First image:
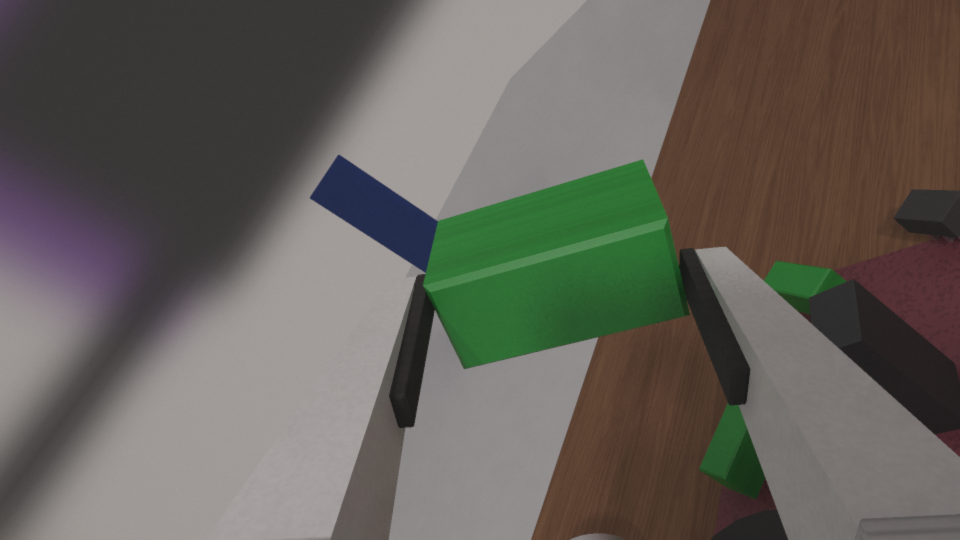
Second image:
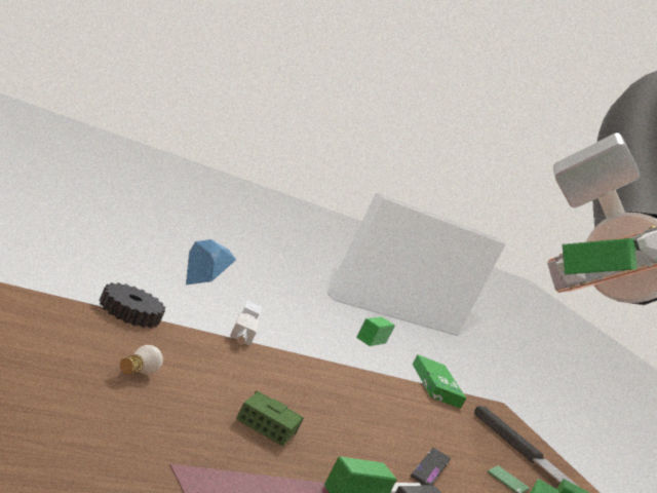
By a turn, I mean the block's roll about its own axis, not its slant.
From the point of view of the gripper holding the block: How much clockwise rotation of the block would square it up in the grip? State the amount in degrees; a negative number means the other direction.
12

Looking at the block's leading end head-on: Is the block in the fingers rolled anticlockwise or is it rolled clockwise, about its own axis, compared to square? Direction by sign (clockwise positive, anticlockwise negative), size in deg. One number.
12
